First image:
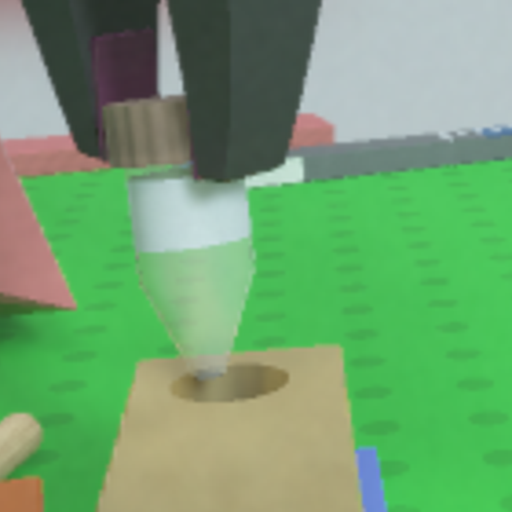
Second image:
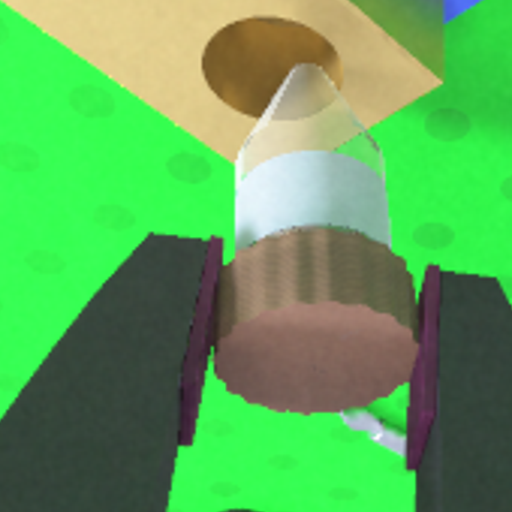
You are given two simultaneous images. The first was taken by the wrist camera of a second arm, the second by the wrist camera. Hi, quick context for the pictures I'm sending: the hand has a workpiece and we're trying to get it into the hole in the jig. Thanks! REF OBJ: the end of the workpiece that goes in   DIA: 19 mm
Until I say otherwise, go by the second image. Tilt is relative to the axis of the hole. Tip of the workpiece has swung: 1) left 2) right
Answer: 1
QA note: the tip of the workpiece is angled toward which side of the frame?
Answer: Left
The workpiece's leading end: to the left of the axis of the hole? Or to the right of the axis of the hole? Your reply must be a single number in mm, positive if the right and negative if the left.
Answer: 4.7
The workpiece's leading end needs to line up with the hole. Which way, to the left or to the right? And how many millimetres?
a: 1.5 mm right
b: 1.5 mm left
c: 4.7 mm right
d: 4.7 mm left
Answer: d
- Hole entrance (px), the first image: [229, 382]
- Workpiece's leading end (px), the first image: [209, 375]
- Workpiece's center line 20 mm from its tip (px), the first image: [195, 257]
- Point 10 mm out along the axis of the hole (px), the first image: [226, 323]
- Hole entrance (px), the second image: [273, 71]
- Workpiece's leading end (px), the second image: [307, 75]
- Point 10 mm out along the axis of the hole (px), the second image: [265, 122]
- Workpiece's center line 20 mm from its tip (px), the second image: [311, 184]
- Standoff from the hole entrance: 0.4 mm
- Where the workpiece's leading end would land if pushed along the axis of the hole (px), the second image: [307, 73]
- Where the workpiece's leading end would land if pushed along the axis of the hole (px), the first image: [209, 378]
